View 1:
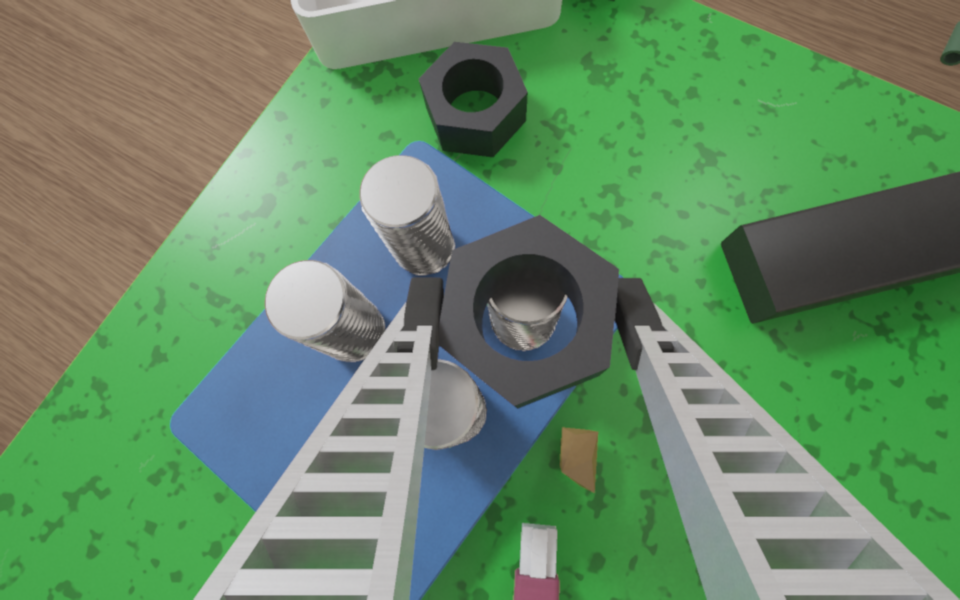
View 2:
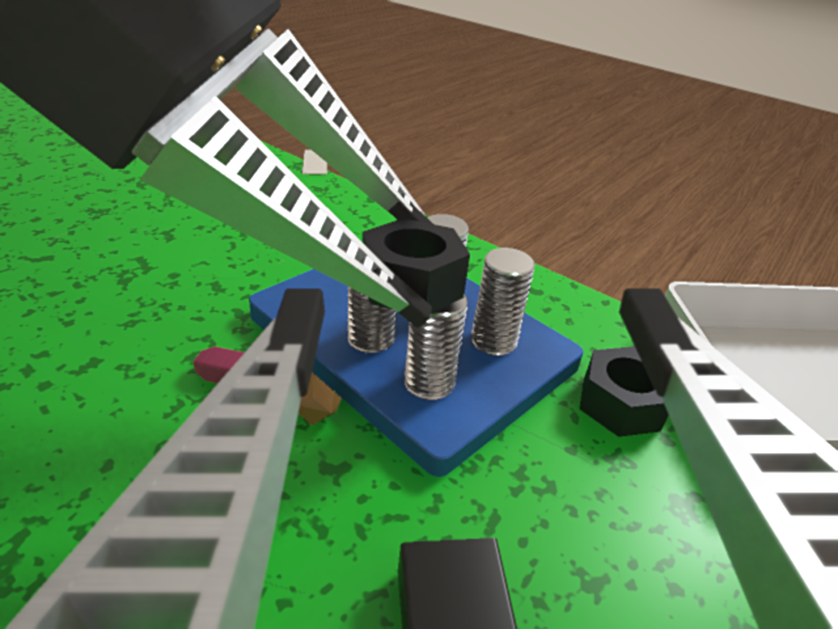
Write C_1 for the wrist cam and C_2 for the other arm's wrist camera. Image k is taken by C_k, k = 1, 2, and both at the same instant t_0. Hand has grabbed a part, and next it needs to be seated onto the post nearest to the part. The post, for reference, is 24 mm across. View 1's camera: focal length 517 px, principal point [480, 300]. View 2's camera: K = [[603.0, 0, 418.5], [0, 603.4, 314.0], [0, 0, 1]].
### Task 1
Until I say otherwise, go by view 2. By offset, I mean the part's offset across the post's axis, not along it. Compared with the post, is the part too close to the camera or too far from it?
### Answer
Too far
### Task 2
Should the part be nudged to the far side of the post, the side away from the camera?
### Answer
No
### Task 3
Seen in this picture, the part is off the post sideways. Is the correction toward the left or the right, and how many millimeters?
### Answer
Toward the right, 12.2 mm
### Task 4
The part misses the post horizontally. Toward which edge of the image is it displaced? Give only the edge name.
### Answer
left
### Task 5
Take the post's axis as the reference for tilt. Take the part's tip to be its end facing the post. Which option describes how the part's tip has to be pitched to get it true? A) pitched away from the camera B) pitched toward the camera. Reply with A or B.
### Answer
A
